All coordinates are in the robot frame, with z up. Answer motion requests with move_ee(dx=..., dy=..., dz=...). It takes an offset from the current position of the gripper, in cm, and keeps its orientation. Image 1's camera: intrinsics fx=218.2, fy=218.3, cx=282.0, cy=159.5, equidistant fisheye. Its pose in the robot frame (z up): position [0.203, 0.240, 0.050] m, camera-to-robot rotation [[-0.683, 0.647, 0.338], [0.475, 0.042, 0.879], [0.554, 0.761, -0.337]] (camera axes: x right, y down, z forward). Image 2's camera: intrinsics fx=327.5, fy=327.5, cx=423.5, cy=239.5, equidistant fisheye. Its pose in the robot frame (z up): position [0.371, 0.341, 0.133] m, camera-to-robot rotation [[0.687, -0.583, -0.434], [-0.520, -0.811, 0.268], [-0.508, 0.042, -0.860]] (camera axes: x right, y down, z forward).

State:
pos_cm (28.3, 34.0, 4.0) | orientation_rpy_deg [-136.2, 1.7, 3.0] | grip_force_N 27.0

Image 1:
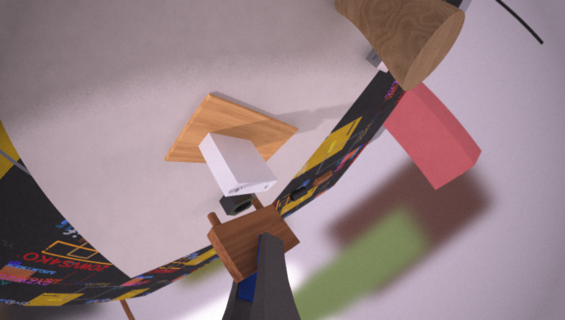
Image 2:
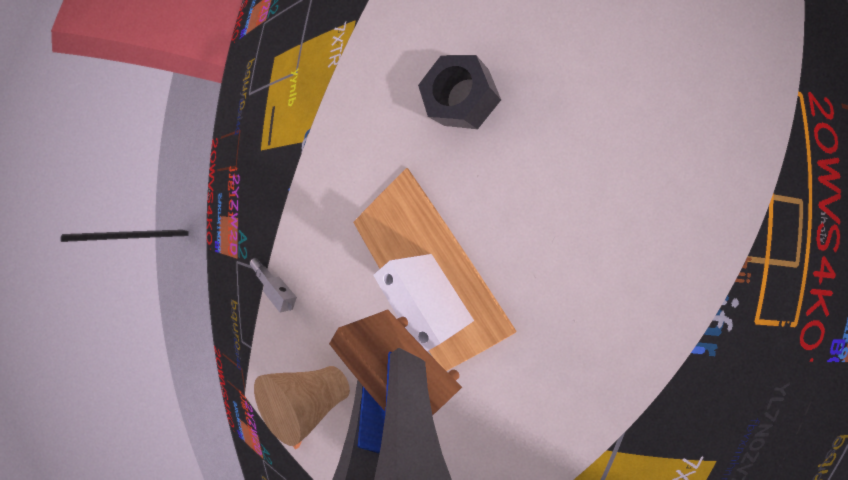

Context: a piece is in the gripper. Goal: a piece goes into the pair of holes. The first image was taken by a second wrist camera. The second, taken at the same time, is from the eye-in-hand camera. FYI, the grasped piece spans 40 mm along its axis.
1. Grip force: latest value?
27.0 N
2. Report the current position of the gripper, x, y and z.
(28.3, 34.0, 4.0)
